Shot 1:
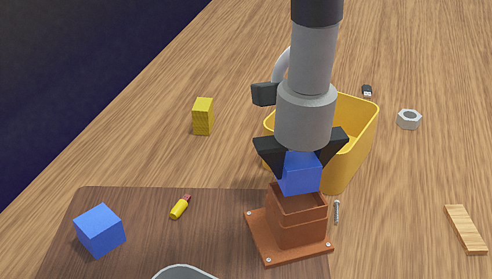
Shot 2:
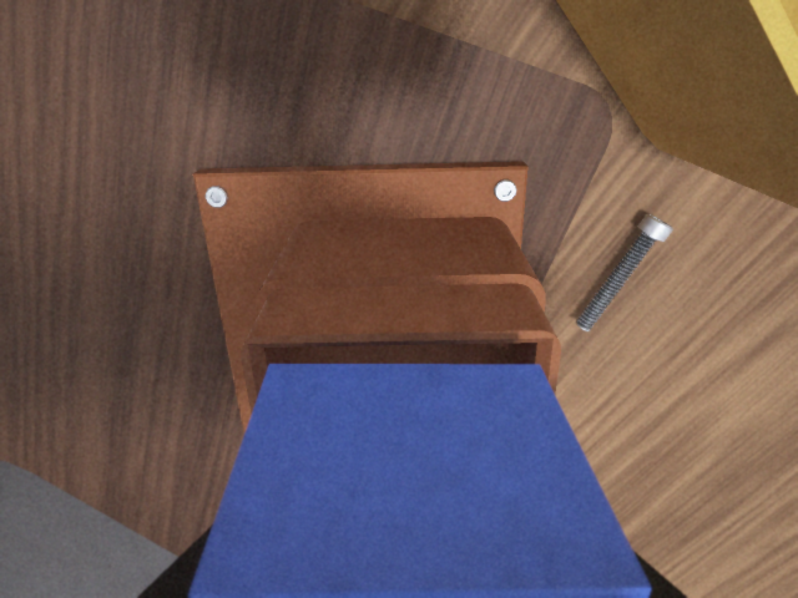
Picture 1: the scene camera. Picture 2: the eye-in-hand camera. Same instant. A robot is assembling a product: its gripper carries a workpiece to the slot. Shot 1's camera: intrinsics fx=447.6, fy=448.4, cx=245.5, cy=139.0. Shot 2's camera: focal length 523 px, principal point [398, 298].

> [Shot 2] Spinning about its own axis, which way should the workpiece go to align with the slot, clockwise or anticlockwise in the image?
It should go anticlockwise.
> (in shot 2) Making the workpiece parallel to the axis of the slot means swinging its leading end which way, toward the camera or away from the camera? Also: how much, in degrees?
0°
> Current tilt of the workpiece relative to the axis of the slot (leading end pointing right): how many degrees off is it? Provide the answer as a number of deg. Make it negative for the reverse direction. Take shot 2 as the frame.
-2
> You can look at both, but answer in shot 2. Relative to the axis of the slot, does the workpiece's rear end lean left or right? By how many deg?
right, 2°
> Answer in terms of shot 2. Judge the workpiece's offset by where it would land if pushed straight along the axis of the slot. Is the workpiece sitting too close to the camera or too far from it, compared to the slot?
Too close
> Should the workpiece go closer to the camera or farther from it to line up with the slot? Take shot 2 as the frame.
Farther
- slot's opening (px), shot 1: [297, 193]
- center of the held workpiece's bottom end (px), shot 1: [295, 182]
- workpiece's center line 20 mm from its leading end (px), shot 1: [297, 168]
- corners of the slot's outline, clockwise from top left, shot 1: [270, 184], [308, 176], [325, 203], [285, 212]
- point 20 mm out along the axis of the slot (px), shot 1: [298, 180]
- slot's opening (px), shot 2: [403, 457]
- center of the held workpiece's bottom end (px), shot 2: [402, 465]
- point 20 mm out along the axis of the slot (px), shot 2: [403, 552]
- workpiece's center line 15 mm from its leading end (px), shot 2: [406, 544]
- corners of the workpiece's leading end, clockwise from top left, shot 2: [269, 362], [538, 362], [508, 547], [288, 550]
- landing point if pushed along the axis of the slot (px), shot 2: [402, 424]
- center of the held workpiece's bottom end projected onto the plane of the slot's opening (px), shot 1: [294, 188]
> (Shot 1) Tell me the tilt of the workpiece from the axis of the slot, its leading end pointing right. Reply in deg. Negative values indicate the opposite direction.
-2
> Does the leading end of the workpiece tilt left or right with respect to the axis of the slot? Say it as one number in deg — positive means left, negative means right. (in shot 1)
2
